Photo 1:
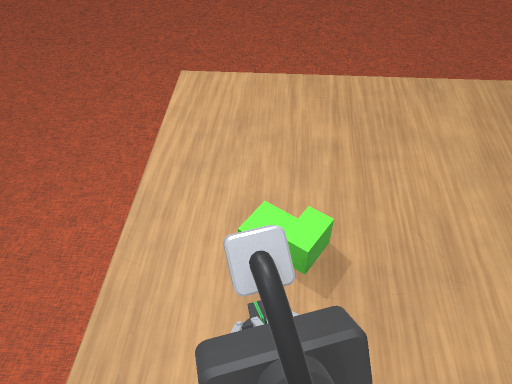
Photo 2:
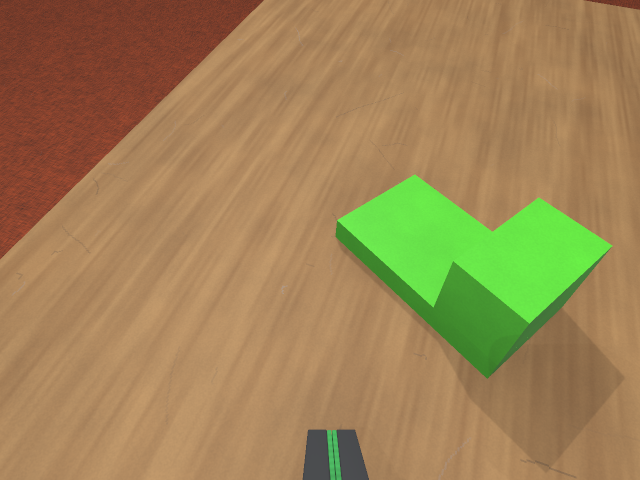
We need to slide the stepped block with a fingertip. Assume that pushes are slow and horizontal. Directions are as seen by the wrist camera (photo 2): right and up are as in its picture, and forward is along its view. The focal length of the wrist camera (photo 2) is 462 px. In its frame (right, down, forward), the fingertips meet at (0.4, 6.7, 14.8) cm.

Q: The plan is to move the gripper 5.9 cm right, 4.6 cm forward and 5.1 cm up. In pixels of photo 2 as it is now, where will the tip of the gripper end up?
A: (468, 277)

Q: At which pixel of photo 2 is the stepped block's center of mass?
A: (477, 269)

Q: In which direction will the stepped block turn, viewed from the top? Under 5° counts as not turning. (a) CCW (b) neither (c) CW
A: b
